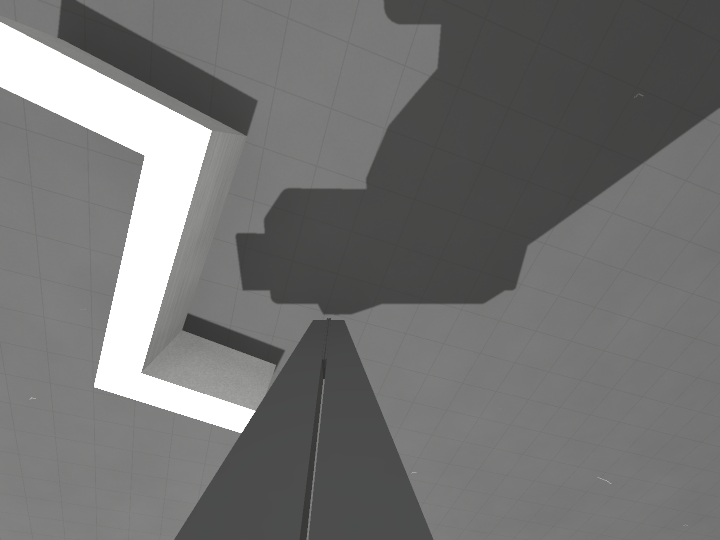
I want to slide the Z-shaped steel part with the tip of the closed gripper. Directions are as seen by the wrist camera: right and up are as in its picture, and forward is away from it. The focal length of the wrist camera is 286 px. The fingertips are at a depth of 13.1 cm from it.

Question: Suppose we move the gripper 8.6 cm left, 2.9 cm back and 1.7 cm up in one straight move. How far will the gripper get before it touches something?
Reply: About 5.6 cm
